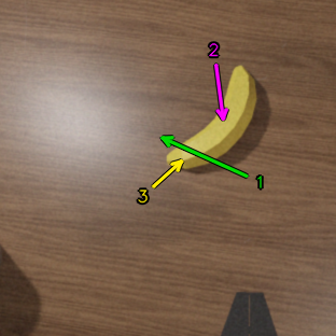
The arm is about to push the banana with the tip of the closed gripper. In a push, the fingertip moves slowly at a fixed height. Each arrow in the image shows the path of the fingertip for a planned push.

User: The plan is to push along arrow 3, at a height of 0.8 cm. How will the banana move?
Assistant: It slides along with almost no turn.
